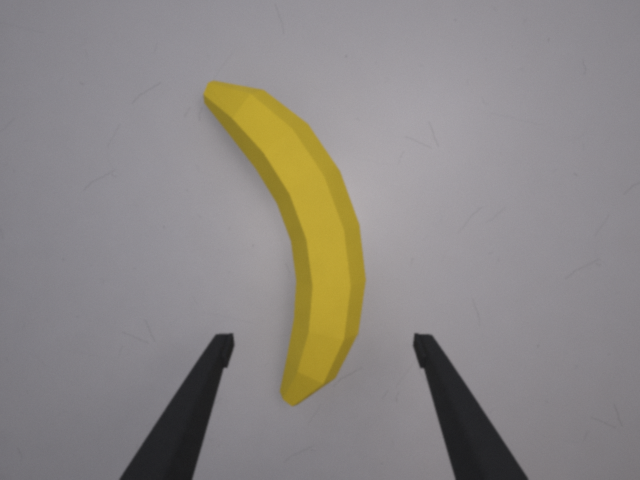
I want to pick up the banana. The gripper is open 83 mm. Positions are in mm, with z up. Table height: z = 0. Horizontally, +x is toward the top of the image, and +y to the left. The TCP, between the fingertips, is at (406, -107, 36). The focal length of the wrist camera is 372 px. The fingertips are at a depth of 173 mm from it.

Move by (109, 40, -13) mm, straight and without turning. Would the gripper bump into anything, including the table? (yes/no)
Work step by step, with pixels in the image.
Path of the gripper's tip: (323, 338) to (240, 106)
Height above the table: 36 mm to 22 mm
Nothing is in the way.
Answer: no

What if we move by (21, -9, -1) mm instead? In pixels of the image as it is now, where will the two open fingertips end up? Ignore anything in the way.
(253, 293) and (433, 293)

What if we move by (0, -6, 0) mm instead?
(246, 338) and (425, 339)
